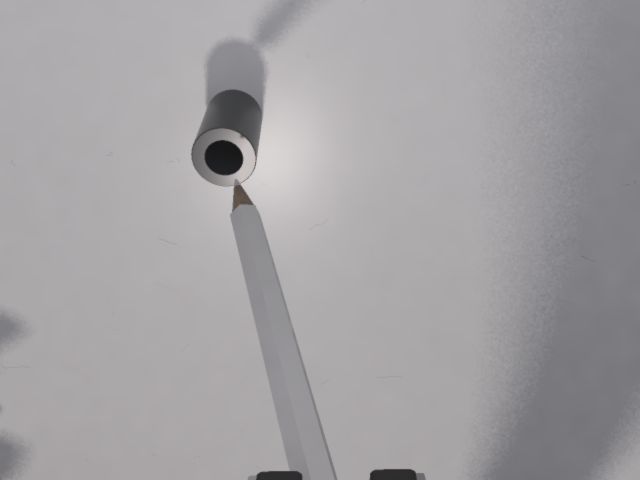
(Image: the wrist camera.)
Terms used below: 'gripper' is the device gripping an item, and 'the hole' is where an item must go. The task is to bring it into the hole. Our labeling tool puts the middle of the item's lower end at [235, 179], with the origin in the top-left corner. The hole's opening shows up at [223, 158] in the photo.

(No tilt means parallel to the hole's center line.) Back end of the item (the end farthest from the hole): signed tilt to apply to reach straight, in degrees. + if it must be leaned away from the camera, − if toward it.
-6.5°

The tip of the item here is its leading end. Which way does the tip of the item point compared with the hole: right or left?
Left

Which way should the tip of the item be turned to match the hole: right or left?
Right
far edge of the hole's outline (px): [220, 174]
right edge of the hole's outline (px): [243, 162]
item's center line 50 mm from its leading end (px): [267, 301]
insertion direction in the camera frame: [-0.03, -0.55, 0.84]
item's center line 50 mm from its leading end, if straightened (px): [216, 278]
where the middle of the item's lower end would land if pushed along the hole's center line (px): [240, 158]
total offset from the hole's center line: 5 mm
